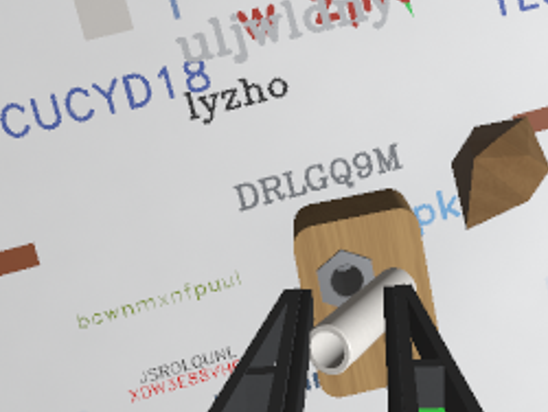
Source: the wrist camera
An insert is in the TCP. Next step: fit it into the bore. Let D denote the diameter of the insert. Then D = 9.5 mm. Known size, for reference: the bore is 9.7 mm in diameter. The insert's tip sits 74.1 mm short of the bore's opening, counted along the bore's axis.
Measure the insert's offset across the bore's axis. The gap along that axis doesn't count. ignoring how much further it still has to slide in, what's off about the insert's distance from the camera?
it's too close
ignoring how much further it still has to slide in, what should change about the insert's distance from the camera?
make it farther
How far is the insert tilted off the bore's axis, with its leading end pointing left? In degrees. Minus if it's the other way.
-29.5
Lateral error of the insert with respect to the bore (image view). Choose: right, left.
Right
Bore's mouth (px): (346, 281)
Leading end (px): (396, 288)
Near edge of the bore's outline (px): (342, 266)
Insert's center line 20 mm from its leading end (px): (356, 324)
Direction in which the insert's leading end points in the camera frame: [0.38, -0.11, 0.92]
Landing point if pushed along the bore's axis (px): (366, 209)
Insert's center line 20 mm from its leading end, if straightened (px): (409, 323)
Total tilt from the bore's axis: 30.0°
